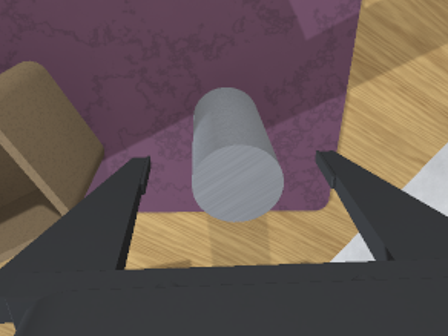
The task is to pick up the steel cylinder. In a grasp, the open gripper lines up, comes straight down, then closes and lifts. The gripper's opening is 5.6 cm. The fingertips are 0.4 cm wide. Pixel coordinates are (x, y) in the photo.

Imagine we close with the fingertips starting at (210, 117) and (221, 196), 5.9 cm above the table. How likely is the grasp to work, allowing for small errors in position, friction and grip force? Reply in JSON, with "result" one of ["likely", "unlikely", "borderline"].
{"result": "borderline"}
